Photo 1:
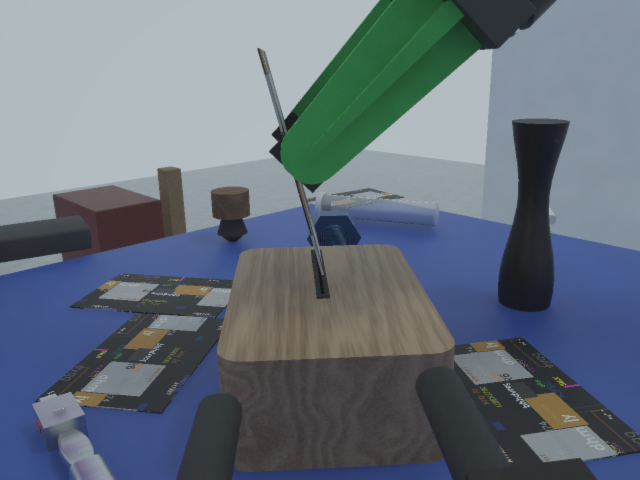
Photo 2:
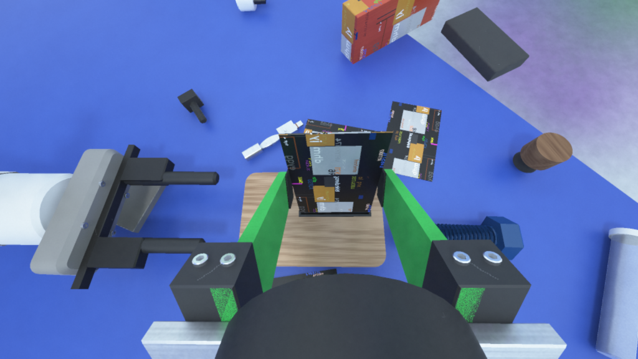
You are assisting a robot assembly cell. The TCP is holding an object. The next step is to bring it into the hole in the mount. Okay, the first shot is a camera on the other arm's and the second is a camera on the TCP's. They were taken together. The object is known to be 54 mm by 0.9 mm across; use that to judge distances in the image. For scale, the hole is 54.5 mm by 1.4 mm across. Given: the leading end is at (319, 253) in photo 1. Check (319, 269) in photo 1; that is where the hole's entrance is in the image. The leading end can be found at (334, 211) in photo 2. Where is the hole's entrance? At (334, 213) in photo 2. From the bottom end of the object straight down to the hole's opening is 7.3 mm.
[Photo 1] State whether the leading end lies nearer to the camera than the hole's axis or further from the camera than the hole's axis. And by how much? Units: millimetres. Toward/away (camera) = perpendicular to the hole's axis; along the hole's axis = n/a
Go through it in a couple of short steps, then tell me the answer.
Leading end at (319, 253), hole at (319, 269)
Gap along the axis ≈ 7.3 mm
Pushed straight in, it lands at (319, 269)
Its miss has a component of 0.0 px nearer to the camera
Scale that way ≈ 0.78 px/mm
Offset = 0.0 / 0.78 = 0.0 mm
Final answer: 0.0 mm
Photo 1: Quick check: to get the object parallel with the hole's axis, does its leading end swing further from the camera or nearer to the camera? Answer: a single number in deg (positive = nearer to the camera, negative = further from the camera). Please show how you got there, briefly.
If it were straight, the object would be seen about 72° from end-on
It's seen about 72° from end-on
Its upper end leans 72 - 72 = 0°
Final answer: 0
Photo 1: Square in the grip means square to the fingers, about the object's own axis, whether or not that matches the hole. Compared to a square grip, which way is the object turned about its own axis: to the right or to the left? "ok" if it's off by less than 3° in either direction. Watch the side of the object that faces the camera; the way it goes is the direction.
ok
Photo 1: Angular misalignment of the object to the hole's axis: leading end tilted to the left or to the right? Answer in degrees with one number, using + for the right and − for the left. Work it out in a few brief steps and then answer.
Leading end at (319, 253)
50 mm back along its center line: (287, 140)
If it were straight, that would be at (317, 136)
The difference has a component of 30.0 px to the left
At about 2.48 px/mm, that's 30.0 / 2.48 = 12.1 mm
Its upper end leans asin(12.1 / 50) = 14° that way, so its leading end points to the right
Final answer: 14
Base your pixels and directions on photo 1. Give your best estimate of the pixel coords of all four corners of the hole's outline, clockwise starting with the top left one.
(315, 251), (317, 251), (324, 292), (321, 292)
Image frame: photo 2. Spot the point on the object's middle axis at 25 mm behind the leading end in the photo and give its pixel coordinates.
(334, 195)
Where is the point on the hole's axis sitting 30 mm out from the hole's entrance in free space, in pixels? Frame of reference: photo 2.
(334, 204)
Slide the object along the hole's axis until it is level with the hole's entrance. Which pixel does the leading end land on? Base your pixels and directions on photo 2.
(334, 213)
